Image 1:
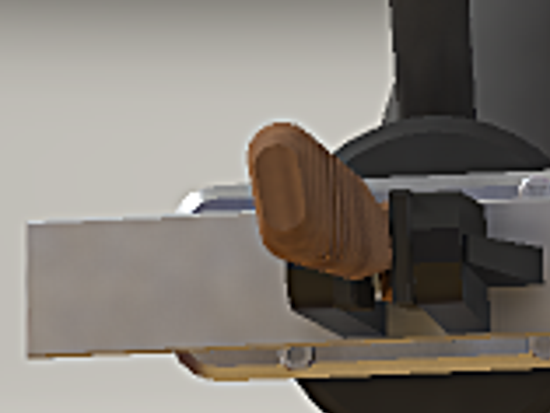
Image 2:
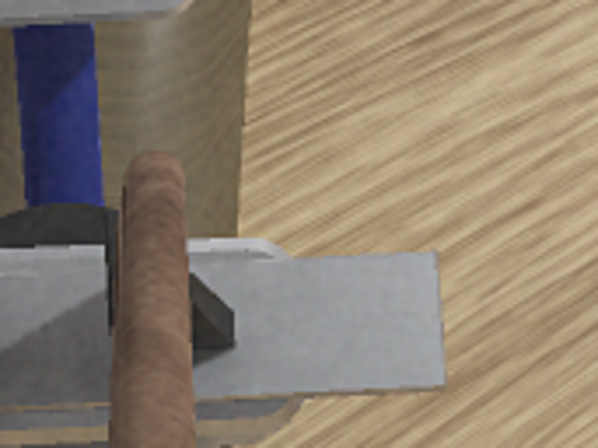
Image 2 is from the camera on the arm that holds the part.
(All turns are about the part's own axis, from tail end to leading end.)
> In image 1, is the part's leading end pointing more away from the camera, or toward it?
Toward

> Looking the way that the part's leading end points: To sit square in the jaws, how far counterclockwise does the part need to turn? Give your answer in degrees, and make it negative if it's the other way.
9
